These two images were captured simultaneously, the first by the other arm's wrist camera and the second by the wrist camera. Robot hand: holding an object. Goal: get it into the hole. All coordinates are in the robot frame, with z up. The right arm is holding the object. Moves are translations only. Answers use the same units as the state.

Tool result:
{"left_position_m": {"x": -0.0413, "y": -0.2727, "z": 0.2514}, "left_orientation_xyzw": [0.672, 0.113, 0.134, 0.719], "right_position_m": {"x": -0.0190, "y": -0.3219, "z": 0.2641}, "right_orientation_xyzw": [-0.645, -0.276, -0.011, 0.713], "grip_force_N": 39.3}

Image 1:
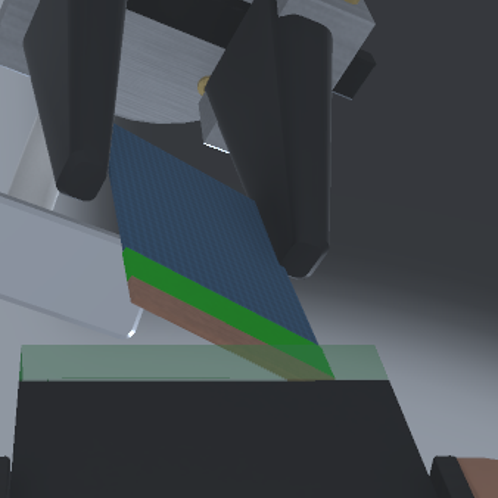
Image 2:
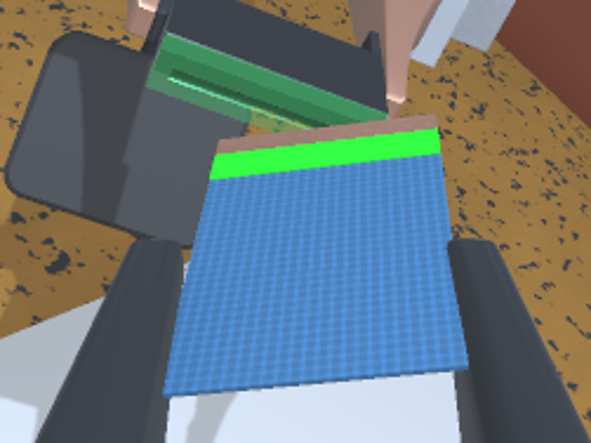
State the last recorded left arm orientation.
[0.672, 0.113, 0.134, 0.719]
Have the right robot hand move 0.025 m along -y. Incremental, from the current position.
{"x": 0.0000, "y": -0.0250, "z": 0.0000}
